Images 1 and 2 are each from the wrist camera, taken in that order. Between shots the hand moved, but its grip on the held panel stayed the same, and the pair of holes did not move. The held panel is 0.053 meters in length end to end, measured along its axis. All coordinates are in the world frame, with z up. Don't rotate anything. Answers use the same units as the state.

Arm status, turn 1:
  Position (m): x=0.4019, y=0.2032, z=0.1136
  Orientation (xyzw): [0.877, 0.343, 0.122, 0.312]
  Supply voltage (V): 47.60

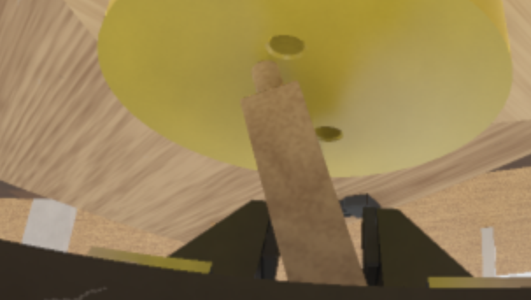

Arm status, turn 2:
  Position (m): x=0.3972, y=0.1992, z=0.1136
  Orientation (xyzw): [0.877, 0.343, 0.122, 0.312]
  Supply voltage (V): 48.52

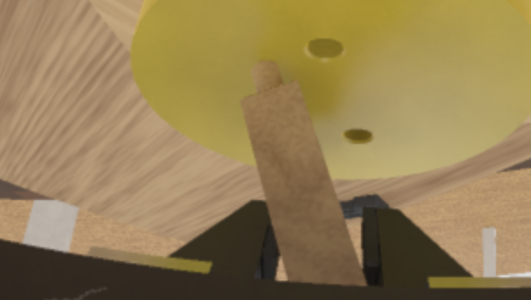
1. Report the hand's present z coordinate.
0.1136 m
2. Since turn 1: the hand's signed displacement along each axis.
x=-0.0047, y=-0.0040, z=0.0000
